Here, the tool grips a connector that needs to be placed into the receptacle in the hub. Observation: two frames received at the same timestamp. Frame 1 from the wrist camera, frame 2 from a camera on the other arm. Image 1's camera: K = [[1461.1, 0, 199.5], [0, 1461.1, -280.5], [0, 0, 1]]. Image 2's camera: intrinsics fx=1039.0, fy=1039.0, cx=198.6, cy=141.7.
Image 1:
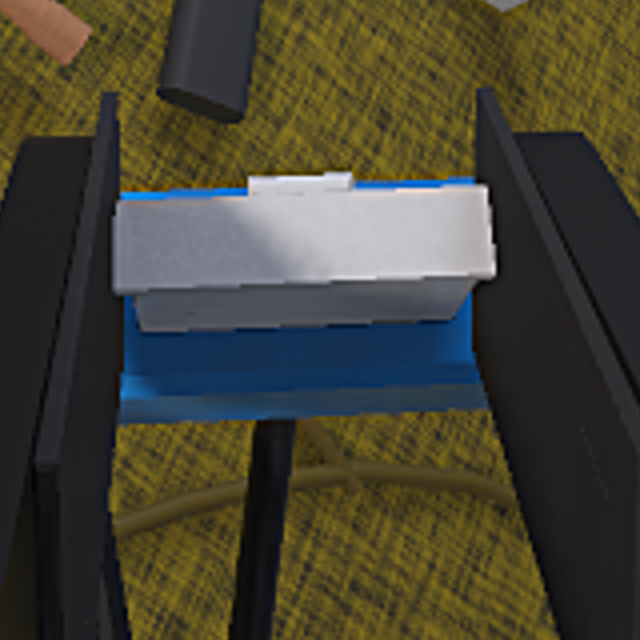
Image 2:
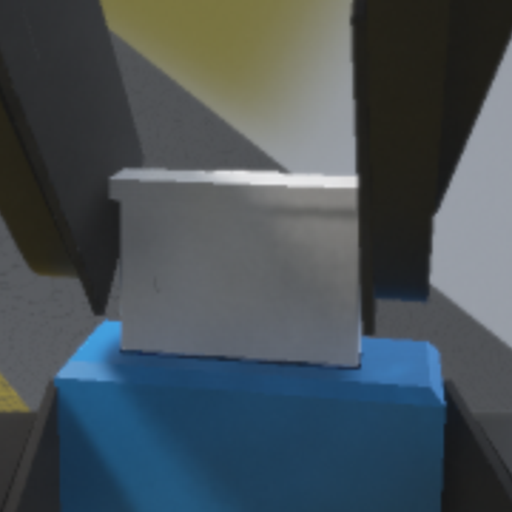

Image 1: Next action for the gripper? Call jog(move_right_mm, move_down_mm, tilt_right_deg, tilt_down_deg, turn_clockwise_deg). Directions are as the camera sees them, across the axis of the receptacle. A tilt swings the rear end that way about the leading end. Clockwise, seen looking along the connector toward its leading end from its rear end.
jog(0.0, -0.1, 0, 0, 0)
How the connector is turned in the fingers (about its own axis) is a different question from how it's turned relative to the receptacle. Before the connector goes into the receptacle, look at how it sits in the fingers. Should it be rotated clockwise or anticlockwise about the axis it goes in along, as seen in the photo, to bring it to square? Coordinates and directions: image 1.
It should be rotated clockwise.
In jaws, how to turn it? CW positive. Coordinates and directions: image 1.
+1.8°
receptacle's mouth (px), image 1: [295, 289]
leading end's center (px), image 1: [295, 290]
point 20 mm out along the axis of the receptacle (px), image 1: [306, 223]
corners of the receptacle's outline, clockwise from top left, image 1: [137, 259], [447, 246], [457, 321], [138, 334]
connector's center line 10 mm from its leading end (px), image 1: [300, 261]
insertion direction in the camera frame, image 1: [0.02, 0.54, 0.84]
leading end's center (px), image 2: [240, 350]
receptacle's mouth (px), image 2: [240, 352]
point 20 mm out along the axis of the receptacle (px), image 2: [242, 149]
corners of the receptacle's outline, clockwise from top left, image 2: [131, 335], [362, 351], [360, 370], [117, 353]
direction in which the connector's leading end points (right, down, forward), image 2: [0.00, 0.99, 0.16]
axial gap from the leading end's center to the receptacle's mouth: 0.2 mm
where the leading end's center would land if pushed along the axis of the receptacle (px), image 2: [240, 352]
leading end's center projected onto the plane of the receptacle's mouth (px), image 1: [295, 291]
